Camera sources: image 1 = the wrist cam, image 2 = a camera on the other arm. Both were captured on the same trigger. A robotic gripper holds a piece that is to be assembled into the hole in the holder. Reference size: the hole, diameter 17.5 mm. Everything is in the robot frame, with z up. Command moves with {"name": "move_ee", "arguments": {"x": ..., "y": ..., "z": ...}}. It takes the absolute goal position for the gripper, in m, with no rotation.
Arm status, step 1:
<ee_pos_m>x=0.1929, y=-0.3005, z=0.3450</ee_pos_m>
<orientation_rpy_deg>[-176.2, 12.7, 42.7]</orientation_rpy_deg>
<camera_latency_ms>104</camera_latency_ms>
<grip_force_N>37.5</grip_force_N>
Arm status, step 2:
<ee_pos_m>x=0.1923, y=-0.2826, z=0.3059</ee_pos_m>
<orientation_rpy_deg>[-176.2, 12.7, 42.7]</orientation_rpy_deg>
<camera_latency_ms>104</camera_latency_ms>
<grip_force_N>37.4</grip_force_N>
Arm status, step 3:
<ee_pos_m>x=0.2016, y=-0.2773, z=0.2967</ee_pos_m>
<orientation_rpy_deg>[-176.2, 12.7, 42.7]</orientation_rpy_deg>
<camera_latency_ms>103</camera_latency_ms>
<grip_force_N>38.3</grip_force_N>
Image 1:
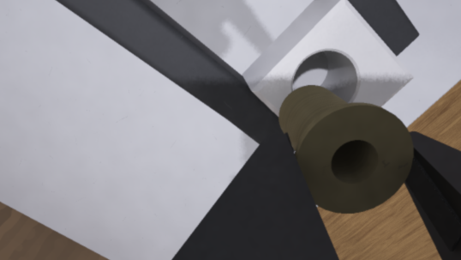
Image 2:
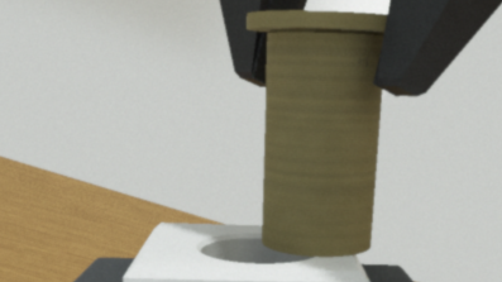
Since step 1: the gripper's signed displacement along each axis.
x=0.0087, y=0.0232, z=-0.0483
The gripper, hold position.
{"name": "move_ee", "arguments": {"x": 0.2016, "y": -0.2773, "z": 0.2967}}
